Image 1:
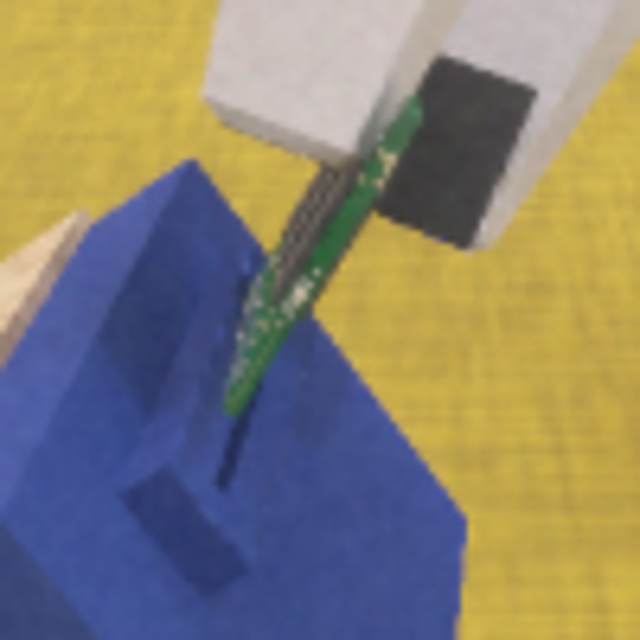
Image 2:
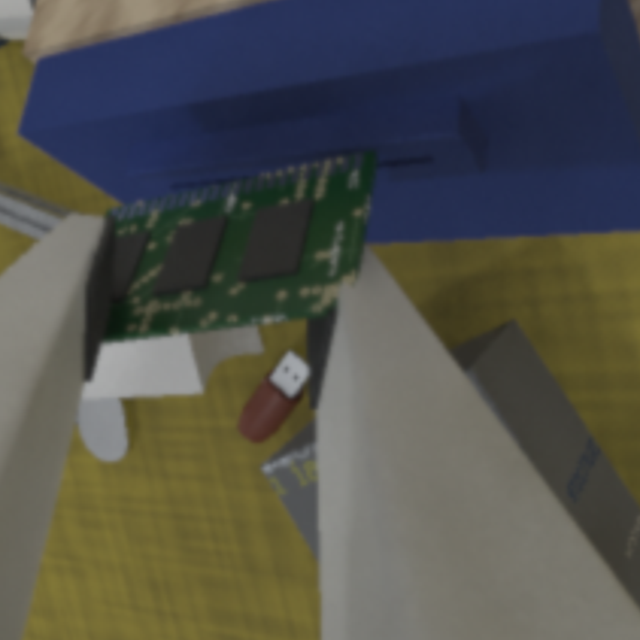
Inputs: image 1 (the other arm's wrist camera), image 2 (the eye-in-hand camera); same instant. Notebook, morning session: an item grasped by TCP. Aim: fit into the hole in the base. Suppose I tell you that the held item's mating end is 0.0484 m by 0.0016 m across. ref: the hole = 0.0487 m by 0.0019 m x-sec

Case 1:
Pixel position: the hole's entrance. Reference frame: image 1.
[254, 386]
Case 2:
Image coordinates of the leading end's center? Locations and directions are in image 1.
[242, 347]
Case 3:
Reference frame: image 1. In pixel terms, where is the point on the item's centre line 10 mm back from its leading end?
[294, 264]
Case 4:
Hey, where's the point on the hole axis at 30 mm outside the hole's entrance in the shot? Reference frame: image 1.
[492, 236]
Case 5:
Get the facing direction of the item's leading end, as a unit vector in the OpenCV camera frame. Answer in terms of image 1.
[-0.51, 0.81, 0.28]
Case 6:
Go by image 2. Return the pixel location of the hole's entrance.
[288, 174]
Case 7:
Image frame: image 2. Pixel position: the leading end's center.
[232, 184]
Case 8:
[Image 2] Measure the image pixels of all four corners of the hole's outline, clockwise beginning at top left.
[167, 184], [430, 156], [434, 162], [173, 189]
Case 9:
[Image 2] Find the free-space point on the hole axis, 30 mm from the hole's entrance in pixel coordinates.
[259, 350]
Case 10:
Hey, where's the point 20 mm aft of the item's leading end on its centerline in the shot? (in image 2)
[203, 271]
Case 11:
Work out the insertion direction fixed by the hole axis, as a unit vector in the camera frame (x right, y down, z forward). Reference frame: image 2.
[0.19, -0.93, 0.31]
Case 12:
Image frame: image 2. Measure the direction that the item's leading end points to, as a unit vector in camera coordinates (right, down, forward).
[0.26, -0.69, 0.67]
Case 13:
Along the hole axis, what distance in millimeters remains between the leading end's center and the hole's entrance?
4.0 mm
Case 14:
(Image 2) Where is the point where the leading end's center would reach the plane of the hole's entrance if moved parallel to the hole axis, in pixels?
[236, 162]
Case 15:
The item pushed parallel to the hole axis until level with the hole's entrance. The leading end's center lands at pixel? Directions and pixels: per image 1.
[211, 367]
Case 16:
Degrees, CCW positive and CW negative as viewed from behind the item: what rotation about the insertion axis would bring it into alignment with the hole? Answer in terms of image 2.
2°
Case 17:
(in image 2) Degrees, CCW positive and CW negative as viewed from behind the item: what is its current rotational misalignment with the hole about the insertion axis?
-2°
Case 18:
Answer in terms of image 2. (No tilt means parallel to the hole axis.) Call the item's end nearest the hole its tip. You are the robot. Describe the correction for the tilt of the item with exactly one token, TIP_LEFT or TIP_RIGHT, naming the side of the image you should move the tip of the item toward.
TIP_LEFT
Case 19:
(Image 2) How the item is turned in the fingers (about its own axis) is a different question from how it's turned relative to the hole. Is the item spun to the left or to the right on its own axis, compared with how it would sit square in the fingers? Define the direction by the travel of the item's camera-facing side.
Left
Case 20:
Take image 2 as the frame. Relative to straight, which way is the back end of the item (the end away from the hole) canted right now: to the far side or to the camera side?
Camera side
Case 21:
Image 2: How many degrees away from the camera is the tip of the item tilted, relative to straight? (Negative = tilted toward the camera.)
25°
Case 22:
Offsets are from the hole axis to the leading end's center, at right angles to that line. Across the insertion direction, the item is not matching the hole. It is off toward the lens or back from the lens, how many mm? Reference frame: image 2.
Toward the lens, 1.3 mm.
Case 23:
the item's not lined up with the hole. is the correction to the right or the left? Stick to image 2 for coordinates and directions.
to the right
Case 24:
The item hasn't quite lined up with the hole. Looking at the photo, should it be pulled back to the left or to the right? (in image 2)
It should be pulled back to the right.
